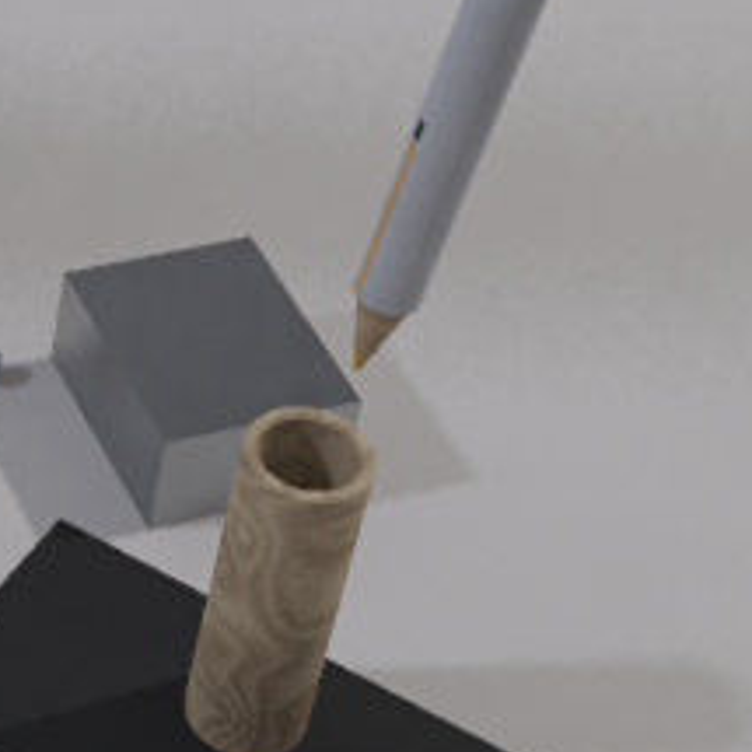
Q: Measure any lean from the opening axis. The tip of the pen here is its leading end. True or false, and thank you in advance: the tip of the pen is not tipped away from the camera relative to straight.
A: True
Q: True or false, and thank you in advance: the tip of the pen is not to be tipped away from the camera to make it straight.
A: False
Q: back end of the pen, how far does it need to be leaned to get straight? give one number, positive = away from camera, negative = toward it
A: -3°
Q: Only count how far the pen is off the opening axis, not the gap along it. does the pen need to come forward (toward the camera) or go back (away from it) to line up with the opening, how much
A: forward, 1.8 mm
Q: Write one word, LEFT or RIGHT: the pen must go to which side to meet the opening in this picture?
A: LEFT
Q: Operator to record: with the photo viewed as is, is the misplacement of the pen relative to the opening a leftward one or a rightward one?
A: Rightward
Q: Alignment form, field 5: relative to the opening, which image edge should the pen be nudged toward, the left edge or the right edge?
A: Left edge
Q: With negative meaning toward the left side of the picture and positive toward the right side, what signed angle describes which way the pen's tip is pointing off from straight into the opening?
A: -6°
